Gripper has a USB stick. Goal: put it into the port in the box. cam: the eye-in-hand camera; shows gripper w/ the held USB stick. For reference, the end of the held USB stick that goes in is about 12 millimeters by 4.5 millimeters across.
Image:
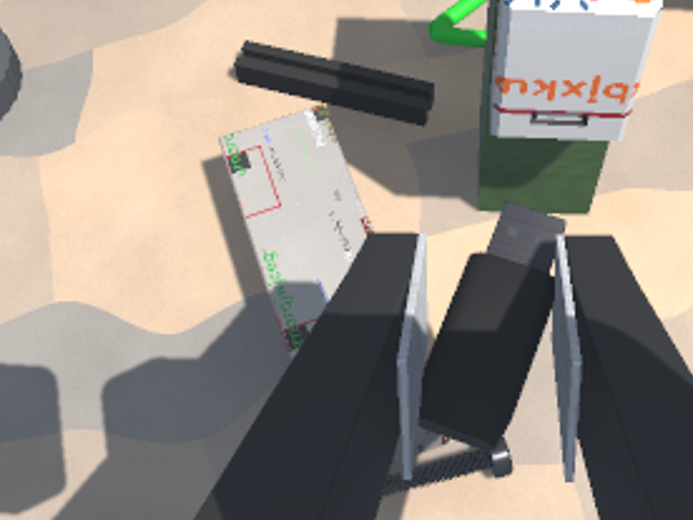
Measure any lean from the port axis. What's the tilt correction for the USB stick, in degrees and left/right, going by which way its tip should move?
19.1° left
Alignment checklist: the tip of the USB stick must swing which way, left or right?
left
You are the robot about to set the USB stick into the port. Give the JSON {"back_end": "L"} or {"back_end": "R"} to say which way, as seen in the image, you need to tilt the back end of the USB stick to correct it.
{"back_end": "R"}
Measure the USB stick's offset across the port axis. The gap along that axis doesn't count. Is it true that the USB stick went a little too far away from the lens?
No
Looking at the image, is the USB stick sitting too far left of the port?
Yes
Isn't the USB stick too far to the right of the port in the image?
No
